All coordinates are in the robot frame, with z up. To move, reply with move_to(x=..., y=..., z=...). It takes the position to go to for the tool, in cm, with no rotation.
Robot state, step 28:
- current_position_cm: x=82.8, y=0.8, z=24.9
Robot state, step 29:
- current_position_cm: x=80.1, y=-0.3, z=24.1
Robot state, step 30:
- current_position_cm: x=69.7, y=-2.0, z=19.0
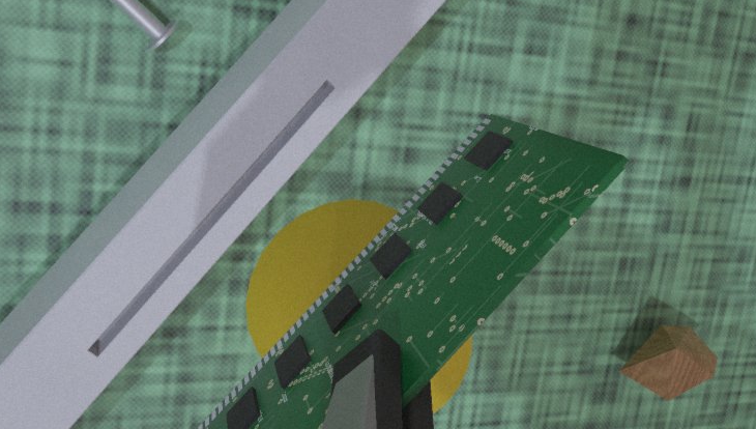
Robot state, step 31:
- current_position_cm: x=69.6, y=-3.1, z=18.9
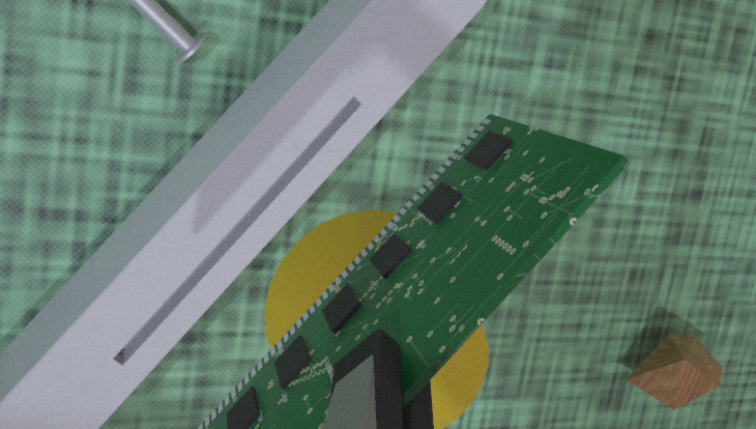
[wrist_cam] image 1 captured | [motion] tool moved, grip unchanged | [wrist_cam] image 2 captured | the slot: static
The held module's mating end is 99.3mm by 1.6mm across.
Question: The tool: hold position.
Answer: move_to(x=69.6, y=-3.1, z=18.9)

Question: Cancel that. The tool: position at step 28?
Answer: x=82.8, y=0.8, z=24.9

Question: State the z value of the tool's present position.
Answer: 18.9
